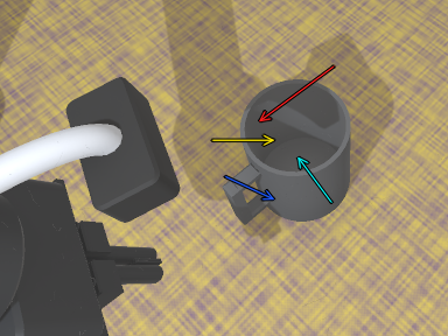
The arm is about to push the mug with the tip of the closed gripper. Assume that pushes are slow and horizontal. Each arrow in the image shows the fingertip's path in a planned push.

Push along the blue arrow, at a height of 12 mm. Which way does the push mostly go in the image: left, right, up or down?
right

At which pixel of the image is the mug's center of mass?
(295, 162)

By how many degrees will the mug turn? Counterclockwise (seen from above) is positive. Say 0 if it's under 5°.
21
